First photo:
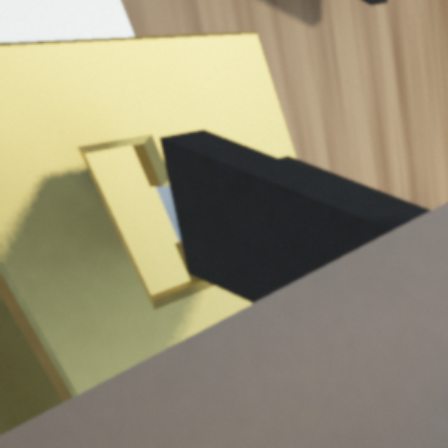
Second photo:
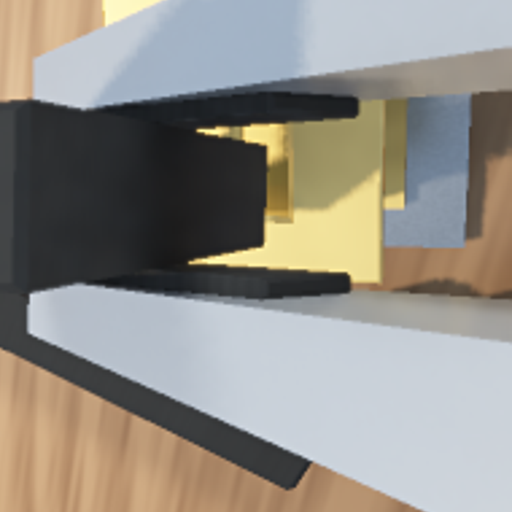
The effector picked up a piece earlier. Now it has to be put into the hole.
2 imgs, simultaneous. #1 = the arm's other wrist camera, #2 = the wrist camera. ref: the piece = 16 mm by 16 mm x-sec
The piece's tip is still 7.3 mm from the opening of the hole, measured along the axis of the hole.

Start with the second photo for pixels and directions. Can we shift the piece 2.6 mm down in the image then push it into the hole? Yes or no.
No. That move goes the wrong way. Tilt the piece's tail end 5.3° right and 17.5° down in the image, pivoting on its tip. Shift the piece 2.6 mm up in the image. Then push it straight in.
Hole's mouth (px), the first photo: [195, 211]
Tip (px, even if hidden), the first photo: [231, 189]
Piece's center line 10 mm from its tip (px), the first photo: [295, 216]
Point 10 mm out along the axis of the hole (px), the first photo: [248, 211]
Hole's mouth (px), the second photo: [225, 168]
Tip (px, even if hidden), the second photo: [210, 196]
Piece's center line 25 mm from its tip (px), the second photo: [168, 196]
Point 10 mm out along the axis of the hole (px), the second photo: [211, 187]
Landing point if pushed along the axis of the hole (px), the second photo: [221, 182]
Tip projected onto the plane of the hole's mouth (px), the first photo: [193, 190]

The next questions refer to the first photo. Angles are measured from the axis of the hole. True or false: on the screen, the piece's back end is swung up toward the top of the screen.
False
